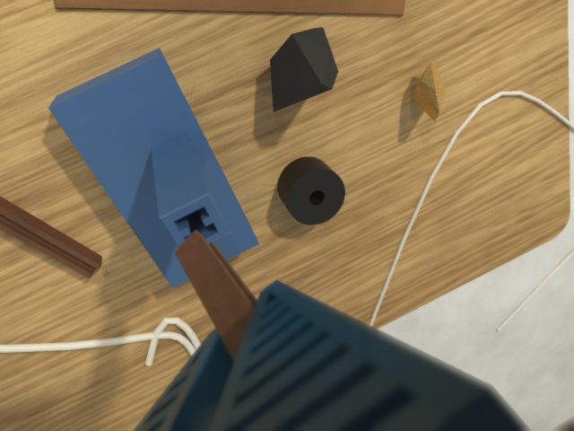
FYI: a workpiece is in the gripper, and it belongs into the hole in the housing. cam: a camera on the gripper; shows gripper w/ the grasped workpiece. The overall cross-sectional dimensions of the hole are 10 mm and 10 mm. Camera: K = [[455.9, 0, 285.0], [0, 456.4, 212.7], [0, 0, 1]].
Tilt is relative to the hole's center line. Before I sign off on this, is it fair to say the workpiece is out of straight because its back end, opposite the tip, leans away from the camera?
No
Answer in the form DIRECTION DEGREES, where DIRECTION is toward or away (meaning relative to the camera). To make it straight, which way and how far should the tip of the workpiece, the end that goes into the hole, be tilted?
toward 3.4
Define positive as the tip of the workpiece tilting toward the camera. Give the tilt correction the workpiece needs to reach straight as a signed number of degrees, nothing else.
3.4
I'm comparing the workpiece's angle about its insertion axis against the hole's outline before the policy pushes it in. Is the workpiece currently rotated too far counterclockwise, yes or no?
Yes.
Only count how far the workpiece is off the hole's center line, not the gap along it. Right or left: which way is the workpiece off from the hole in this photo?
It's off to the left.
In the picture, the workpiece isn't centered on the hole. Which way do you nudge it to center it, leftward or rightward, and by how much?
Rightward, 2 mm
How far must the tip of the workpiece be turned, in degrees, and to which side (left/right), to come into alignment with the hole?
9.4 degrees, right
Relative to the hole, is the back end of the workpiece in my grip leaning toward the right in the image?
Yes
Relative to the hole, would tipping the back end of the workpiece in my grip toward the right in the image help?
No
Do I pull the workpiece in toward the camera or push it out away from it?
Pull it in toward the camera, 3 mm.
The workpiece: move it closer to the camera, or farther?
Closer
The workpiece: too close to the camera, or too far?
Too far
